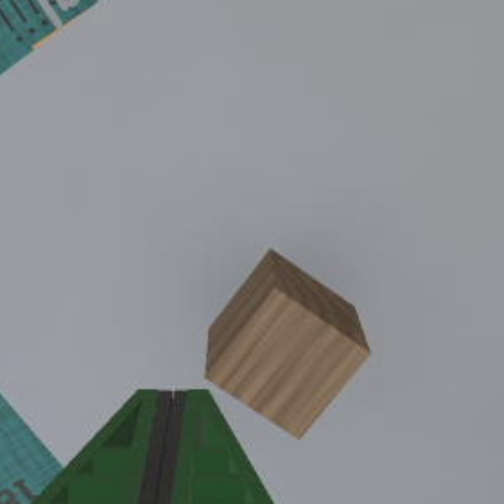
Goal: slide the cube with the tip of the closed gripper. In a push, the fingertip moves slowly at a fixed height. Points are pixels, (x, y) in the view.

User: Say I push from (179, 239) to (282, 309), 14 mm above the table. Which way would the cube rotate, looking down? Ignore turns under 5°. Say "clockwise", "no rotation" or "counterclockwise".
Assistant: clockwise
